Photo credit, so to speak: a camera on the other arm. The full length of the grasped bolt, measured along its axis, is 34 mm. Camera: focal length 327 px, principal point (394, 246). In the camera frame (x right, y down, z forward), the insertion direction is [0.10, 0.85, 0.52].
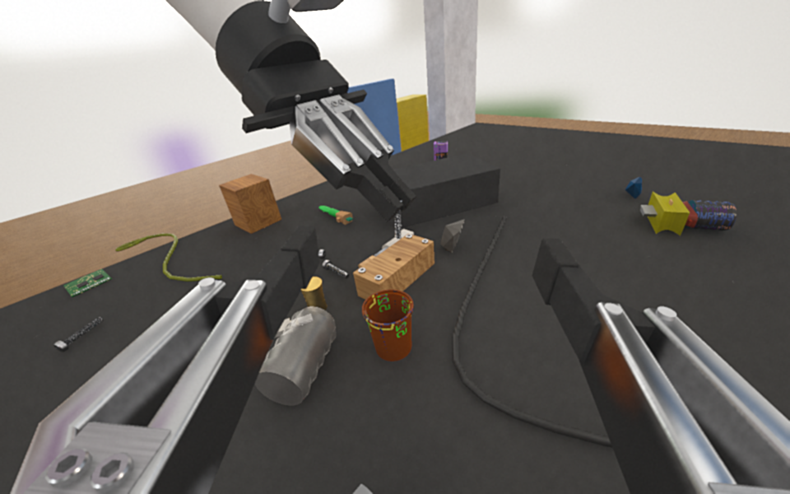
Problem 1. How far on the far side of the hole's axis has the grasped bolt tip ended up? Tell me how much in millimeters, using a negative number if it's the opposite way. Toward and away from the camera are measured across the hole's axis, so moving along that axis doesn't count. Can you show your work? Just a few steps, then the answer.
Bottom at (398, 238), hole at (398, 259)
Gap along the axis ≈ 21.3 mm
Pushed straight in, it lands at (401, 258)
Its miss has a component of 0.4 px away from the camera
Scale that way ≈ 0.64 px/mm
Offset = 0.4 / 0.64 = 0.6 mm
Answer: +0.6
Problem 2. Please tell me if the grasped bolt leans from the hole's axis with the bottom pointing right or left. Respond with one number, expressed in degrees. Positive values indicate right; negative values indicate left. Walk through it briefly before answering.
Bottom at (398, 238)
20 mm back along its center line: (397, 216)
If it were straight, that would be at (396, 216)
The difference has a component of 1.4 px right
At about 1.23 px/mm, that's 1.4 / 1.23 = 1.1 mm
Its upper end leans asin(1.1 / 20) = 3° that way, so its bottom points left
Answer: -3
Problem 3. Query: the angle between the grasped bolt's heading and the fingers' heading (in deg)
49°
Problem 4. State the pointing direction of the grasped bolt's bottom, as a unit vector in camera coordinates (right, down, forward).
[0.05, 0.88, 0.47]
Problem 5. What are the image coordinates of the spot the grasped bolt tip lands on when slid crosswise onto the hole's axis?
(395, 238)
